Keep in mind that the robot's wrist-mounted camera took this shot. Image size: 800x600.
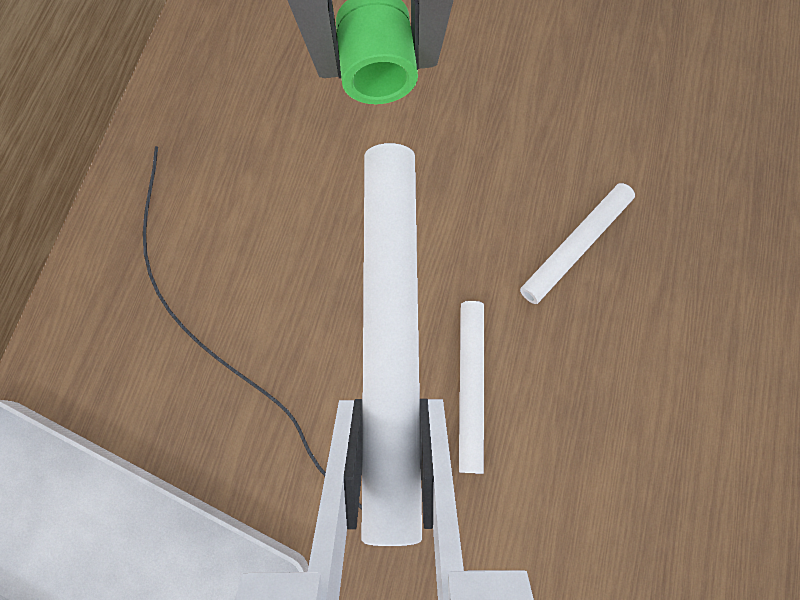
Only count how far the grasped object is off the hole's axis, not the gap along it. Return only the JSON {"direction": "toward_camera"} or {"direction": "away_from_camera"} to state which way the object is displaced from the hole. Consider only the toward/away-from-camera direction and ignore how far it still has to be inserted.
{"direction": "away_from_camera"}
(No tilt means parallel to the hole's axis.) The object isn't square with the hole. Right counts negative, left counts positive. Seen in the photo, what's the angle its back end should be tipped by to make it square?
-6°
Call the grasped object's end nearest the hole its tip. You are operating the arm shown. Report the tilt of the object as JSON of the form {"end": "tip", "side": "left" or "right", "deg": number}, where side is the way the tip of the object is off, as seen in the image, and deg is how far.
{"end": "tip", "side": "right", "deg": 6}
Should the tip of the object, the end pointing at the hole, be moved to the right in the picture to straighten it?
No
